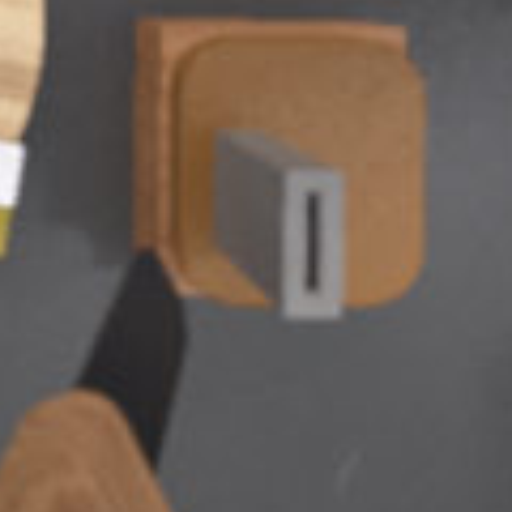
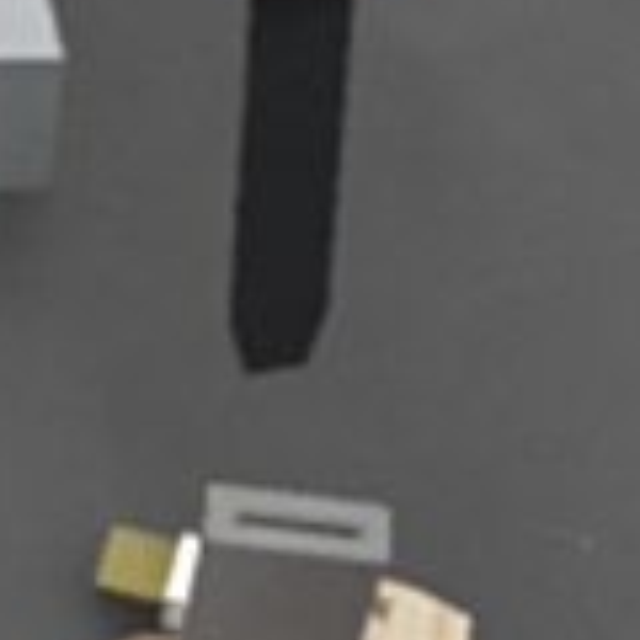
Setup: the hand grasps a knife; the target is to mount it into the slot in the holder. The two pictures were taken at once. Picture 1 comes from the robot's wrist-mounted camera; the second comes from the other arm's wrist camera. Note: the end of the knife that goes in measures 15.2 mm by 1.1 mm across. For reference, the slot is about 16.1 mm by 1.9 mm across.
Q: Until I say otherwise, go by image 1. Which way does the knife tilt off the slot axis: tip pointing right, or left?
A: right
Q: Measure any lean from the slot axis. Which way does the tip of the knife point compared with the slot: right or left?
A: Right
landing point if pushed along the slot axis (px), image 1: (163,269)
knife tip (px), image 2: (275,370)
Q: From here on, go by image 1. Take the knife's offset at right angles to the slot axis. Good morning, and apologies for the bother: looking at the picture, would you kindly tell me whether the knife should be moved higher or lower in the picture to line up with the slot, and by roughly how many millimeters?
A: Higher, by 3.8 mm
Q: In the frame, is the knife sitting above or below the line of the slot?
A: Below
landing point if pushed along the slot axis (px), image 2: (271,385)
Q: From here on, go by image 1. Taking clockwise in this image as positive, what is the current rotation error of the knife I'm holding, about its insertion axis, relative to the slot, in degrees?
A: -29°
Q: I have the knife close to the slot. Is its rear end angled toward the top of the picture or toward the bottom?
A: Bottom
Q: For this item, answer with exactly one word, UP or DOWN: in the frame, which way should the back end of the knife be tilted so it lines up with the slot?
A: UP
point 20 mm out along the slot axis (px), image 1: (368,284)
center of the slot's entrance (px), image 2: (298,522)
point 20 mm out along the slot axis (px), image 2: (325,415)
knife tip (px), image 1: (167,275)
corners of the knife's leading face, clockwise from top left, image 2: (243,374), (304,364), (306,365), (245,376)
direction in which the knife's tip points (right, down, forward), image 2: [-0.06, 0.93, 0.37]
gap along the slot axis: 3.1 mm
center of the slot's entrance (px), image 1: (313,244)
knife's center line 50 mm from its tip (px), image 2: (301,11)
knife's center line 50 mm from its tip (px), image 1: (109,449)
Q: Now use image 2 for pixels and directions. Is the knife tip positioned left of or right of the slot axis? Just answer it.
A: left
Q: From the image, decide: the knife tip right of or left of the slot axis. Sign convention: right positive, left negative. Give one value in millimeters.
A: -7.7
